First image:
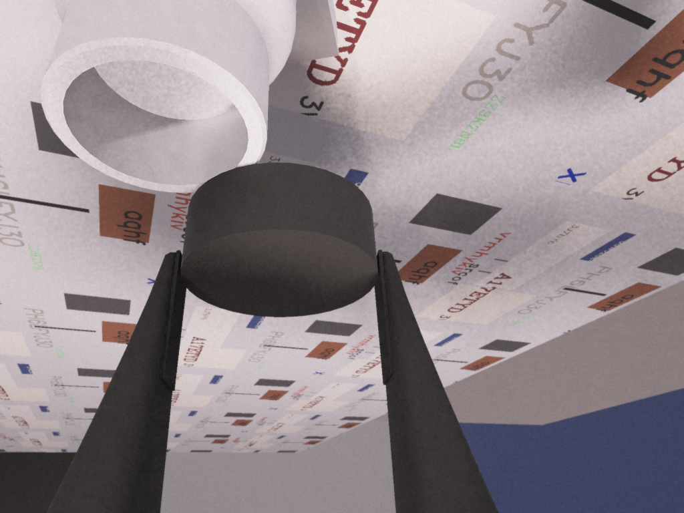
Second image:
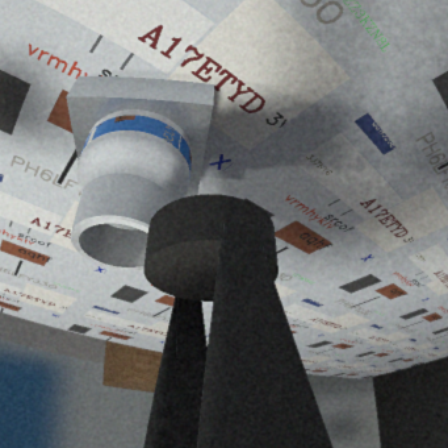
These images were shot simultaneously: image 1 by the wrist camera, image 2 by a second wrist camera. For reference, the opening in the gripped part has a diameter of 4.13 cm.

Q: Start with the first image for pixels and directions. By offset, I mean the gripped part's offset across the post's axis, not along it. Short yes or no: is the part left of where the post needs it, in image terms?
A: No
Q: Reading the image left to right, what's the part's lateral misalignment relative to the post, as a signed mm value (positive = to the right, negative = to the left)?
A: +26.3 mm
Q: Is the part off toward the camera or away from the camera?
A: away from the camera
